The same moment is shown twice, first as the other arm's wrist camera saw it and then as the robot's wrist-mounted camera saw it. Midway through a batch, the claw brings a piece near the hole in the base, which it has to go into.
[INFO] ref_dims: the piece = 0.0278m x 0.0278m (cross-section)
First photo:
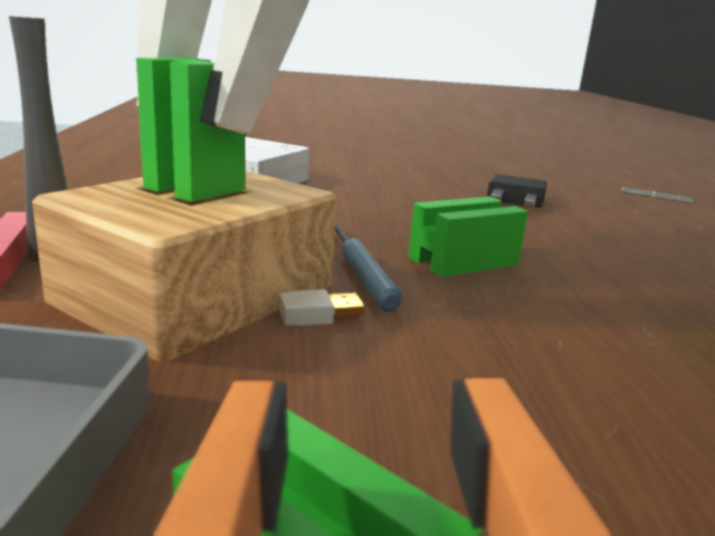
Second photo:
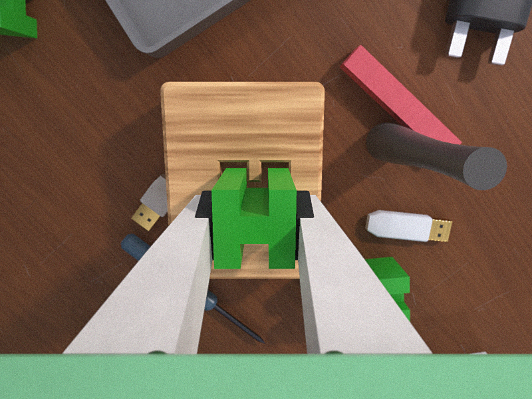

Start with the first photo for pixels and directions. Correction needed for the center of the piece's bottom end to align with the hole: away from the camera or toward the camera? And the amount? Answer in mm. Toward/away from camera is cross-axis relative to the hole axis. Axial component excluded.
Toward, 1.6 mm

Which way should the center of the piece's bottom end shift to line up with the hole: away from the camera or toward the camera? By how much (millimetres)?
Toward, 1.6 mm

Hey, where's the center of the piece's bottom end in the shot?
(195, 188)

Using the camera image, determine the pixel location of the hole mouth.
(195, 189)

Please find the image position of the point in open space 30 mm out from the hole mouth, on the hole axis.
(193, 112)

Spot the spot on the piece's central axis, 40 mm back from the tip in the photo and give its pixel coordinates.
(192, 83)

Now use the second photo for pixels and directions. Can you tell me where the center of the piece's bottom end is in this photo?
(257, 198)

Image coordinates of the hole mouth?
(254, 196)

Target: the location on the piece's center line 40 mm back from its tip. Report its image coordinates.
(255, 223)

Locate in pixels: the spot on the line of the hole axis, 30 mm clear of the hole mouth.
(252, 213)

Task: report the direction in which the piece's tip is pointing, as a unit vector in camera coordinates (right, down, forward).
[0.00, -0.23, 0.97]

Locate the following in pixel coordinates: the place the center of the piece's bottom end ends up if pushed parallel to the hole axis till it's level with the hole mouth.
(257, 198)

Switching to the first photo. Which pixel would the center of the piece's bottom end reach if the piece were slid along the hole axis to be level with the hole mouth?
(195, 188)

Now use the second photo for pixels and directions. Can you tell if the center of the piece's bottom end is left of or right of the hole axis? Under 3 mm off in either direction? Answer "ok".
ok

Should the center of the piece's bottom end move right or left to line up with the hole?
Left

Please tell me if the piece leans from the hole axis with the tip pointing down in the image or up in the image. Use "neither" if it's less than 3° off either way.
neither

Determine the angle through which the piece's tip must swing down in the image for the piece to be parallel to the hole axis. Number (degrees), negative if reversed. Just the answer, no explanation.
0
